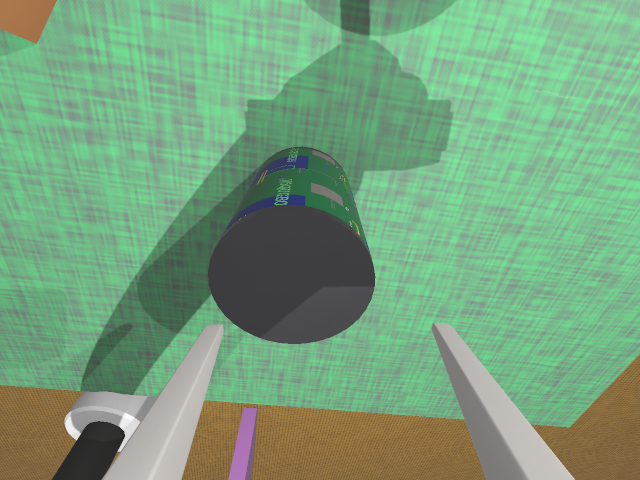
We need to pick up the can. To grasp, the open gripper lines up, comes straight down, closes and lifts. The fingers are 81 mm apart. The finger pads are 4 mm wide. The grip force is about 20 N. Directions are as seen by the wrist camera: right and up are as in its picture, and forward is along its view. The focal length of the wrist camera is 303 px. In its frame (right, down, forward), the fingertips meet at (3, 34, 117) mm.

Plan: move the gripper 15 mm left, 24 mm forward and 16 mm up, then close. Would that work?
Yes.

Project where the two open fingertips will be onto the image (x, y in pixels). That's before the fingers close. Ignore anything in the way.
(208, 278) and (381, 277)

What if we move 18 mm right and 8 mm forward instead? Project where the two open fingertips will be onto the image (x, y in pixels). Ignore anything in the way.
(272, 322) and (467, 320)

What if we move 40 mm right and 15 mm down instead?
(327, 365) and (535, 363)
